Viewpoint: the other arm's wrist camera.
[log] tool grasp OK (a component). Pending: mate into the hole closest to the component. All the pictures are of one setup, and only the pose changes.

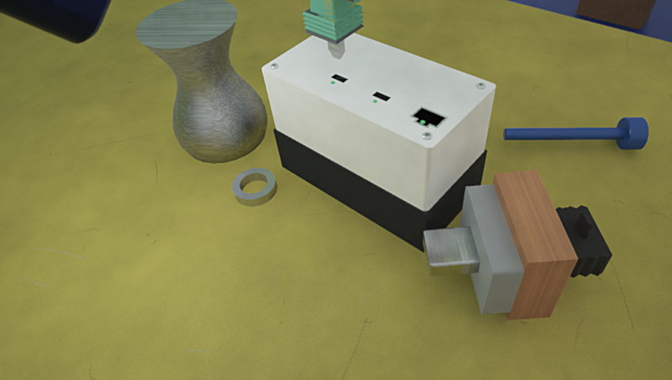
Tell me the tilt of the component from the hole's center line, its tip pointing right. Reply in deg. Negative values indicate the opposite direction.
-0.1
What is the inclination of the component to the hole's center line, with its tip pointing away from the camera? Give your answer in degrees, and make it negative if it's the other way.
+0.1
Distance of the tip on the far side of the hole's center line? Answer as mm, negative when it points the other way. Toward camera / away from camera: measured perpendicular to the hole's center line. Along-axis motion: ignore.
-0.1
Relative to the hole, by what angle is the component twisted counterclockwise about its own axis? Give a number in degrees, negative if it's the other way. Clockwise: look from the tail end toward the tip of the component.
0.0
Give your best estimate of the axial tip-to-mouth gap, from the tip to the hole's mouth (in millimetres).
11.4 mm

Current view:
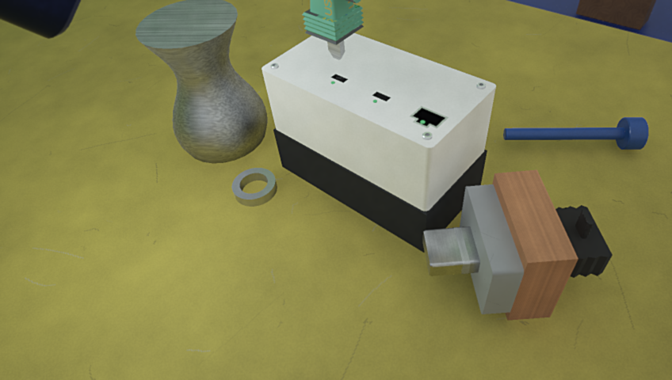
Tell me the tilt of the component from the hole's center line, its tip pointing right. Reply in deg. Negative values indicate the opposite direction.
0.0
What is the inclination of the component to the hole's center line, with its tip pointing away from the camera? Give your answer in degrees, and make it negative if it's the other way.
0.0
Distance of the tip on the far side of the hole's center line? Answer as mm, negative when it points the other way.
0.0
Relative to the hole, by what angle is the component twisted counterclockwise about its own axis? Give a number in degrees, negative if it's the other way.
0.0
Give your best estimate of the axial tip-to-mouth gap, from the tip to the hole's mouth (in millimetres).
11.1 mm

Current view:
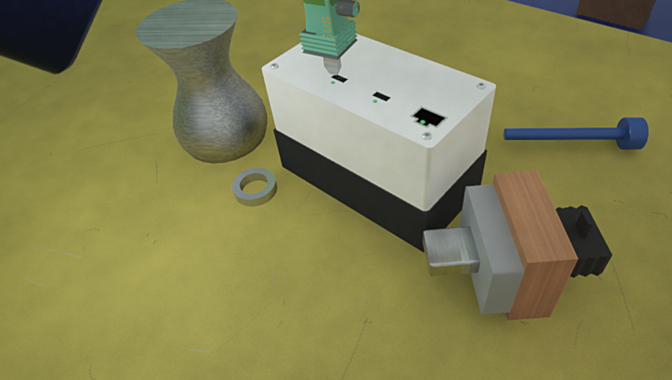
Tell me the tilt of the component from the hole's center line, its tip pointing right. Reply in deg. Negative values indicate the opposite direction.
+1.0
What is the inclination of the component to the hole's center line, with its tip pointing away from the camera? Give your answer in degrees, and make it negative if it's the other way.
-1.9
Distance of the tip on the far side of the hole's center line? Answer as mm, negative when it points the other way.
-1.3
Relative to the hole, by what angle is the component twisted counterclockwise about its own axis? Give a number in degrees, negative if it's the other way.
+12.0
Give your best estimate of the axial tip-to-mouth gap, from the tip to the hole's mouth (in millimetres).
3.7 mm
